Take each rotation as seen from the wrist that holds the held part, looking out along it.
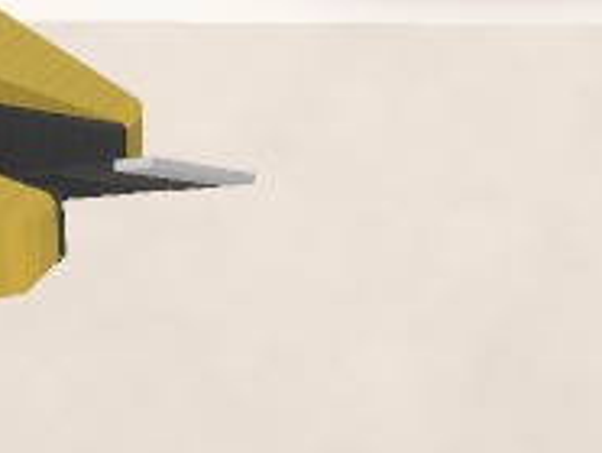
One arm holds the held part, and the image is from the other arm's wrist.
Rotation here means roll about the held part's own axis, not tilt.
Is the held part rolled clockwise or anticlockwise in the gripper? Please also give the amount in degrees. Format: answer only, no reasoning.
Anticlockwise, 29.0°
